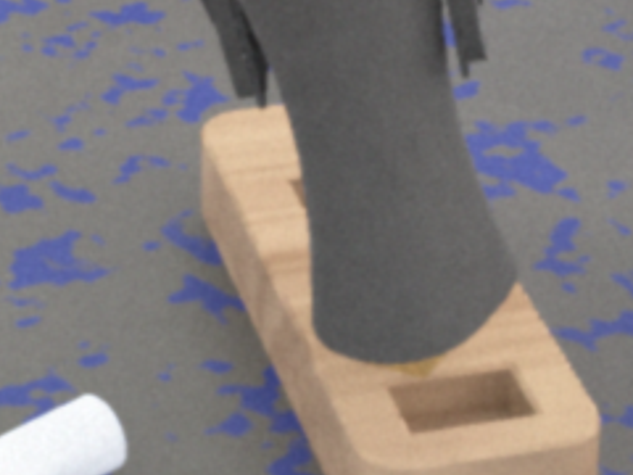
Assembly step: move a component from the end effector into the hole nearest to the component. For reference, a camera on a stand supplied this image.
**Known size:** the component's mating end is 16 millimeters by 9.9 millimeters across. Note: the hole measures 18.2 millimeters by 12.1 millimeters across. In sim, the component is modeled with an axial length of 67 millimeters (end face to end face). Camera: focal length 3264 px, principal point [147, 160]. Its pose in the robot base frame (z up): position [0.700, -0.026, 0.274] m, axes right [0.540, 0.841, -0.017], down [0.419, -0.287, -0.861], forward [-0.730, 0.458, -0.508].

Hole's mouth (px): [461, 396]
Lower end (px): [424, 338]
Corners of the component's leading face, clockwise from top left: [424, 299], [482, 313], [424, 379], [367, 364]
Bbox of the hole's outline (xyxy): [385, 363, 538, 430]
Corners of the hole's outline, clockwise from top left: [385, 382], [510, 363], [538, 411], [411, 430]
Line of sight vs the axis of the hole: 55.4 deg
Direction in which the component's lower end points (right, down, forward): [0.23, 0.81, 0.54]
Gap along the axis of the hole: 10.3 mm
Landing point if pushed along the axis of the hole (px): [422, 400]
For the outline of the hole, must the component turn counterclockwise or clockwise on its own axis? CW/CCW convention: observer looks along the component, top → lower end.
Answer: Clockwise
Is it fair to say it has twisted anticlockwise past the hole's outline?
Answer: Yes
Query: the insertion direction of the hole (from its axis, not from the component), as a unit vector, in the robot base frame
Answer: [0.00, 0.00, -1.00]
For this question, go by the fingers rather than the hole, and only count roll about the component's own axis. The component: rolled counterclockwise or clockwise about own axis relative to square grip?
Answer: Clockwise
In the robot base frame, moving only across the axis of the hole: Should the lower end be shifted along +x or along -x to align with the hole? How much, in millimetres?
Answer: 2.2 mm +x
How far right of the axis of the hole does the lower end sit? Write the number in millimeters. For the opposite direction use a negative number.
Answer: -5.3
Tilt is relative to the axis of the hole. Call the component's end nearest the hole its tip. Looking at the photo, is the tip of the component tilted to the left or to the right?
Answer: To the right.
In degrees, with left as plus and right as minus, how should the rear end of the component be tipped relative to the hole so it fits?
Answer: -11.7°
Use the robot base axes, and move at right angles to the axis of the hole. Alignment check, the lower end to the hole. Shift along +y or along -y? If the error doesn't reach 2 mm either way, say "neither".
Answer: +y
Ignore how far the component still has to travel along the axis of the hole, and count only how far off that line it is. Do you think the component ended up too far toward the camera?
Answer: Yes
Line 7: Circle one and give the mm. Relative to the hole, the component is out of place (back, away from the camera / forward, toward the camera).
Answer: Forward, toward the camera, 1.3 mm
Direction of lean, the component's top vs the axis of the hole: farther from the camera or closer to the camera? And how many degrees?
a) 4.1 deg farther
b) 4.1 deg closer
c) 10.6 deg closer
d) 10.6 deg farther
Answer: b
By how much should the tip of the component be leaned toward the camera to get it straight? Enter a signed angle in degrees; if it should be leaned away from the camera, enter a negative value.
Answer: 4.1°
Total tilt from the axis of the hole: 12.4 deg
